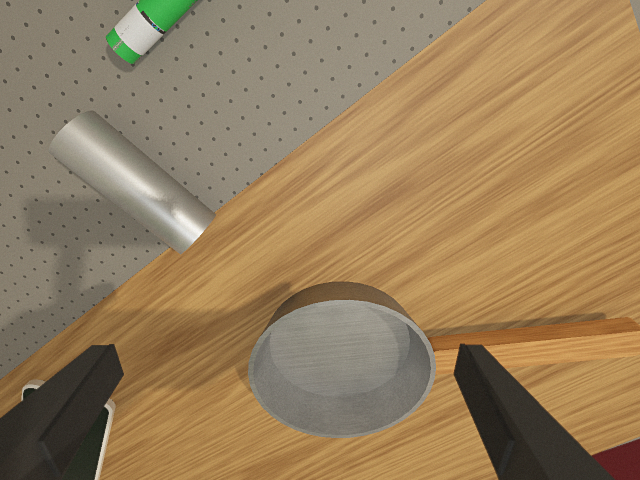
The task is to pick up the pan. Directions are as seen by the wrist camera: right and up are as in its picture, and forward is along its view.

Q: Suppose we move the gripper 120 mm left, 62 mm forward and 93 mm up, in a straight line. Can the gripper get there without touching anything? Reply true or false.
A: true
